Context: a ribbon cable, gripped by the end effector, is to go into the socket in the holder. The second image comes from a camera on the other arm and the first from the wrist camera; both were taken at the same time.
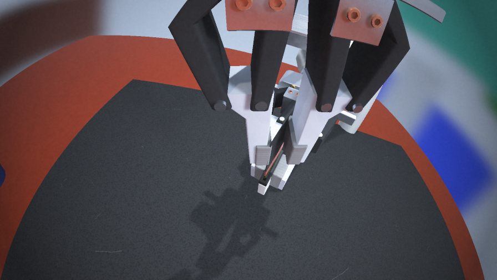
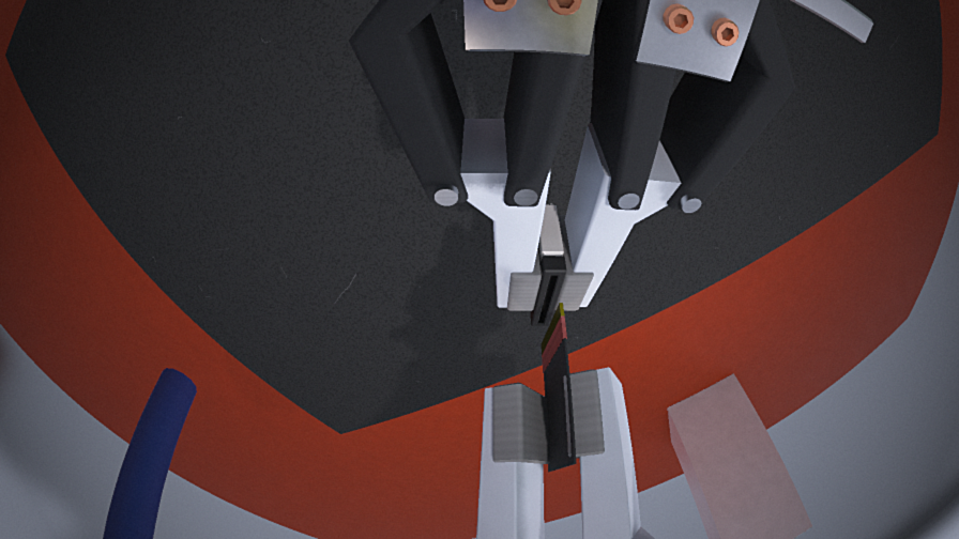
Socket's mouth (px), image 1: (272, 164)
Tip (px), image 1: (273, 163)
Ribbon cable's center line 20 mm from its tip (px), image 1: (276, 147)
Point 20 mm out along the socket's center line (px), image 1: (275, 150)
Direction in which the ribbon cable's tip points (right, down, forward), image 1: [-0.01, 0.58, 0.82]
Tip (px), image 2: (550, 325)
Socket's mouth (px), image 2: (547, 302)
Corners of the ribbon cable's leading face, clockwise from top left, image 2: (559, 302), (562, 302), (544, 343), (541, 343)
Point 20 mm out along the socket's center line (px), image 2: (552, 367)
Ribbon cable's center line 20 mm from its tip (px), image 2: (556, 392)
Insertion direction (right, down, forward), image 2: [0.01, -0.83, 0.56]
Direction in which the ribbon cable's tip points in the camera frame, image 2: [0.01, -0.83, 0.56]
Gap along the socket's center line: 6.4 mm
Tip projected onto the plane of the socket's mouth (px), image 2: (549, 306)
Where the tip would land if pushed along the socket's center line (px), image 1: (272, 167)

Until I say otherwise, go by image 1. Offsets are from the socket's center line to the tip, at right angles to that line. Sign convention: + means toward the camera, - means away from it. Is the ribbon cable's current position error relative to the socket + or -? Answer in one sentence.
The error is +.

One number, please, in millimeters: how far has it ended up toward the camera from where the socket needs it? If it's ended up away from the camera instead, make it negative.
+2.4 mm

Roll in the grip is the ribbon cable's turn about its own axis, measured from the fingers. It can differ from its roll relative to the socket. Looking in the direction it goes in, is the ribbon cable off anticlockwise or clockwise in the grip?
clockwise

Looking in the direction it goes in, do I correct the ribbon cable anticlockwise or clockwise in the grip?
anticlockwise

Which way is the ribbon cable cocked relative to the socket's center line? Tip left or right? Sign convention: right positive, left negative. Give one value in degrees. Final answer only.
0.0
